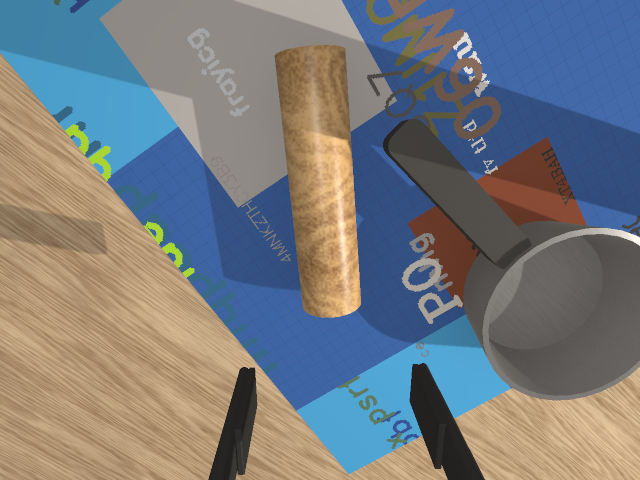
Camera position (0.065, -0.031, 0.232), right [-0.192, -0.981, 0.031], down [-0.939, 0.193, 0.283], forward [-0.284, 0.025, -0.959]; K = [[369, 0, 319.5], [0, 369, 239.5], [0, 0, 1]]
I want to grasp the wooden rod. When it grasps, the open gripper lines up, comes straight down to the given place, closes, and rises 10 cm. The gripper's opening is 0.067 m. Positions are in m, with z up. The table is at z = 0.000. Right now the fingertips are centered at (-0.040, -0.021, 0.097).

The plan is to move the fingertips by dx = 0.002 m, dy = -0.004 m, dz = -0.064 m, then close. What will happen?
It slips out of the fingers as they lift.

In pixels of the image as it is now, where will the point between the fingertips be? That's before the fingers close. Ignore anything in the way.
(331, 309)

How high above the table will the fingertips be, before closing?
0.033 m

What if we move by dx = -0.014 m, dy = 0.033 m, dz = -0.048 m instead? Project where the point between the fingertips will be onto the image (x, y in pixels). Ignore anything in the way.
(275, 360)

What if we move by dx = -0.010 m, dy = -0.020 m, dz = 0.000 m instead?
(382, 394)

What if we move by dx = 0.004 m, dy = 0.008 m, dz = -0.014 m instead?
(313, 360)

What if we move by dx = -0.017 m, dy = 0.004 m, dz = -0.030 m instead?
(327, 374)

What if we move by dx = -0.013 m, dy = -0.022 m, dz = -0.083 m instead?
(361, 310)

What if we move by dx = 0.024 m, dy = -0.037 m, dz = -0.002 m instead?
(410, 318)
